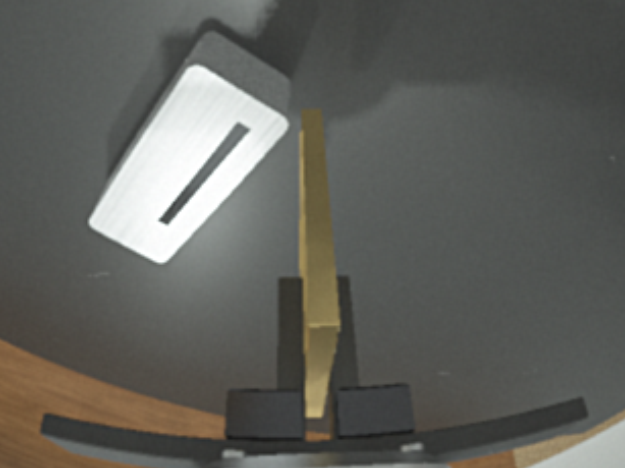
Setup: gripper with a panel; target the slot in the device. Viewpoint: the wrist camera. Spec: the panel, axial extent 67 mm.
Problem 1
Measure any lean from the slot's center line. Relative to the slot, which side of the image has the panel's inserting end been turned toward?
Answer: Left
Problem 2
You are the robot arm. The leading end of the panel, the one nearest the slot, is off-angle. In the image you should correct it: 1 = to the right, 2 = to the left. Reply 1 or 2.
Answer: 1
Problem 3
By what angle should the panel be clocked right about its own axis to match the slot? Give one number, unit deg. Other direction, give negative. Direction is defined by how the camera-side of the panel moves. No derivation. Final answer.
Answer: 36
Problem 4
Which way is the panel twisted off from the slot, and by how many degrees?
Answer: Counterclockwise, 36°
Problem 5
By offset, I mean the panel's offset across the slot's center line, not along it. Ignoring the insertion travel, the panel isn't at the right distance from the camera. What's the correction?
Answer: Move it farther from the camera.
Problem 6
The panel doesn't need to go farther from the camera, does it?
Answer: Yes, it does.
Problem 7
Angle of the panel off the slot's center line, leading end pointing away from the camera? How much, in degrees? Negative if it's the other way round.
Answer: -3
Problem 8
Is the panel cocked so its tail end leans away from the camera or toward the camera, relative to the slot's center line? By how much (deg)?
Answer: away, 3 degrees
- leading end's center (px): (308, 189)
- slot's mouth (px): (198, 180)
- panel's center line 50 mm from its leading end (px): (314, 325)
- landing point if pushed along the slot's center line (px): (309, 150)
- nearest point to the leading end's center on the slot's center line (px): (188, 218)
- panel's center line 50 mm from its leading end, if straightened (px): (307, 319)
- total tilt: 4 degrees
